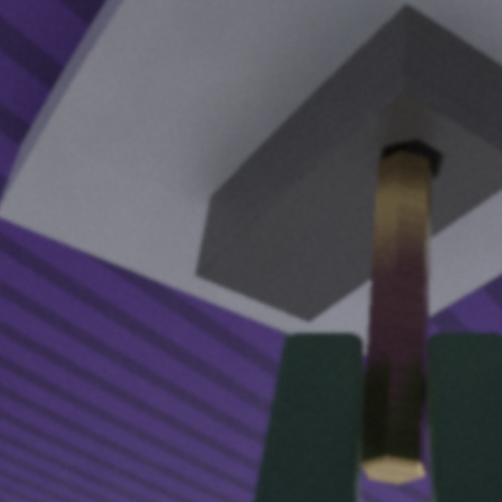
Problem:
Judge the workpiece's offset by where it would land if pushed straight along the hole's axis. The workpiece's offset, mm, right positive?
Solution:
-0.9 mm

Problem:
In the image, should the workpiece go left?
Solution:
No

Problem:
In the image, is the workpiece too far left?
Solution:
Yes

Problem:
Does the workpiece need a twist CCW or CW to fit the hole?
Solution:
It needs an 18° twist CW.

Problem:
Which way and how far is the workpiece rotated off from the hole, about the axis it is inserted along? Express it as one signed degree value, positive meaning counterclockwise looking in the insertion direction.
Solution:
+18°

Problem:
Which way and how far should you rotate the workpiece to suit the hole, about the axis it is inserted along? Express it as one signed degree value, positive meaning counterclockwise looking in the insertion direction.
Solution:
-18°

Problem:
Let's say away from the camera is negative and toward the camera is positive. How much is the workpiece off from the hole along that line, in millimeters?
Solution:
-1.2 mm
